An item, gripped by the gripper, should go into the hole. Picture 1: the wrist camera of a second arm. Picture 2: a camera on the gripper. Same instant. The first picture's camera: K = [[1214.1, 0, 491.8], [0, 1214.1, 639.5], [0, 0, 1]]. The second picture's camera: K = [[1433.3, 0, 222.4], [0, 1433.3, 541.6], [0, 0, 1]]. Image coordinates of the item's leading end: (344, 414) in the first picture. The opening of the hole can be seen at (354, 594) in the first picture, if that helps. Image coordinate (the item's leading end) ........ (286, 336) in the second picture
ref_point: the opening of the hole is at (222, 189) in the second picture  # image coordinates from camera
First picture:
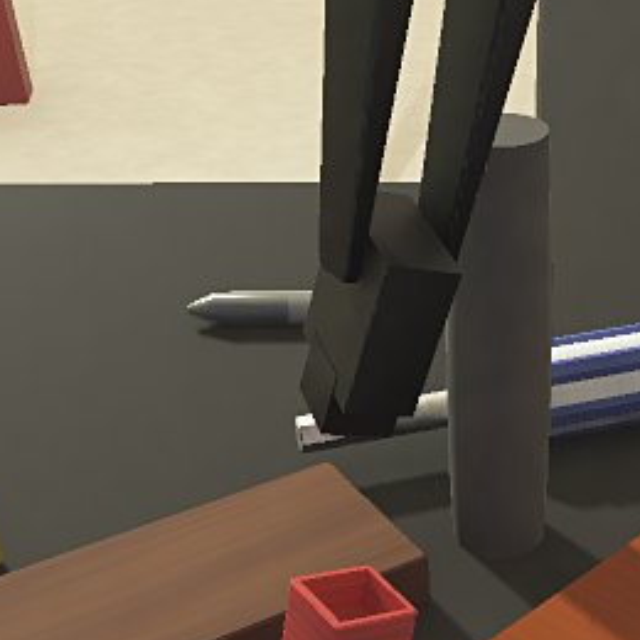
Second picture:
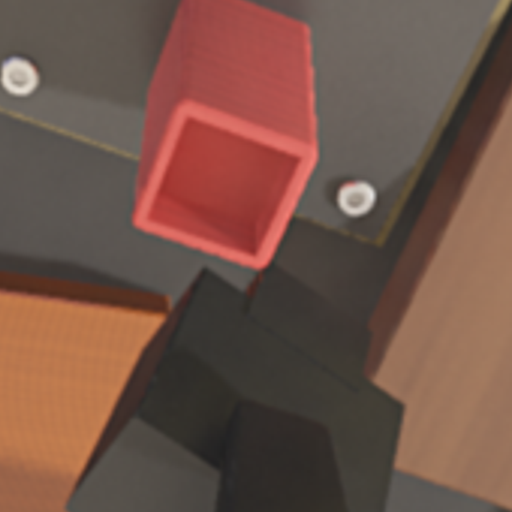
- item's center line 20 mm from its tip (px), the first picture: (378, 299)
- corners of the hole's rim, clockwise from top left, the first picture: (299, 580), (367, 568), (408, 608), (340, 622)
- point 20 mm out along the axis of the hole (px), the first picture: (373, 486)
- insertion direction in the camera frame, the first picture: [-0.21, 0.82, 0.53]
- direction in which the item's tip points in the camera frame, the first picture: [-0.32, 0.70, 0.63]
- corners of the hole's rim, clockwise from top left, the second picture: (186, 114), (302, 157), (256, 258), (145, 219)
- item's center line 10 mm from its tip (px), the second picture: (267, 394)
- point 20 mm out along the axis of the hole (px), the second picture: (218, 289)
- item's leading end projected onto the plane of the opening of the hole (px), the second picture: (282, 178)
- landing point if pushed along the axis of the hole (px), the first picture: (318, 580)
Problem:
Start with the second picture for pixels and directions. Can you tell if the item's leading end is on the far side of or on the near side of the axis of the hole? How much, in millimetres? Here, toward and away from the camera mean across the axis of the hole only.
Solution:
near side, 1.3 mm
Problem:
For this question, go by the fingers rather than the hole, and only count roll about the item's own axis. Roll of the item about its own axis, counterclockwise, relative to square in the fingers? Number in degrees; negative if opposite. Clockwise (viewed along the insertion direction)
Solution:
-12
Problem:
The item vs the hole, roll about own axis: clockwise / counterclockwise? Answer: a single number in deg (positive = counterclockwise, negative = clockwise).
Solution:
-12
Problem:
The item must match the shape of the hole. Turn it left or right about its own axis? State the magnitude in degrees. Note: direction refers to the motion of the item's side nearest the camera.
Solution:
left, 12 degrees
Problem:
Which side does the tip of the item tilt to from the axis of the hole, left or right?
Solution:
right
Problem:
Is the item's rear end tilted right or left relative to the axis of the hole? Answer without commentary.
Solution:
left
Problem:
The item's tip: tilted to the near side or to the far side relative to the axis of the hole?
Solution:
far side
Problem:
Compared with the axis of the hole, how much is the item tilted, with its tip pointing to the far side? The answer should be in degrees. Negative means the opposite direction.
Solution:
4
